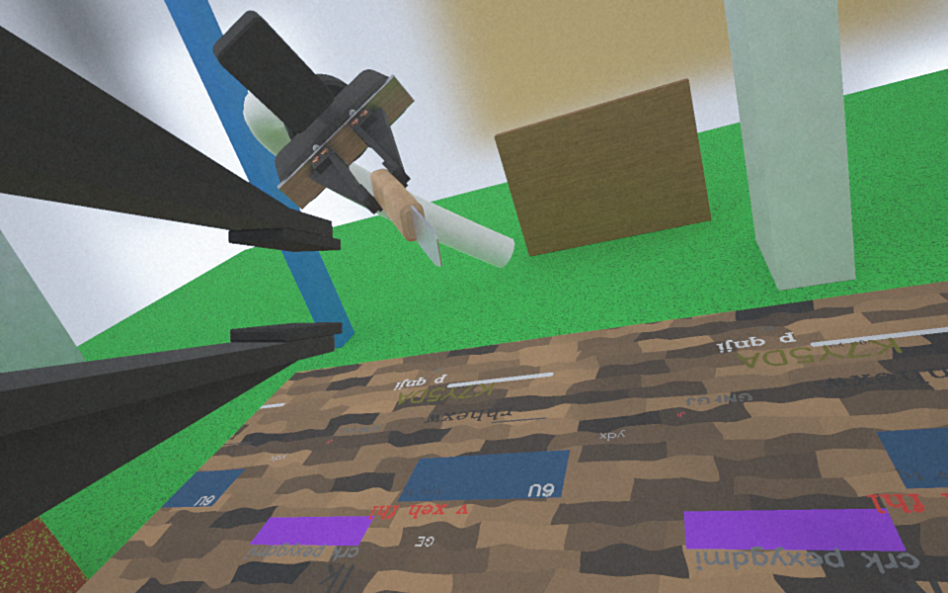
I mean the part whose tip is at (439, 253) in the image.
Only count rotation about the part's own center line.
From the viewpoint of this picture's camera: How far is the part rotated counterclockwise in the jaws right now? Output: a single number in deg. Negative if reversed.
-31

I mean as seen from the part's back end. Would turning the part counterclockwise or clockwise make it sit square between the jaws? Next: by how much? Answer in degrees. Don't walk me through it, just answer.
clockwise, 31°

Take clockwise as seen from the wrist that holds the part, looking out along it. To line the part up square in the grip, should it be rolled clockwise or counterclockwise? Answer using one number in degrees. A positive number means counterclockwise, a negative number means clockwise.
-31

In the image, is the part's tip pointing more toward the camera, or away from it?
toward

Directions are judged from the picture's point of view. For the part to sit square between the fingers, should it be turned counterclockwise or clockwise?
counterclockwise
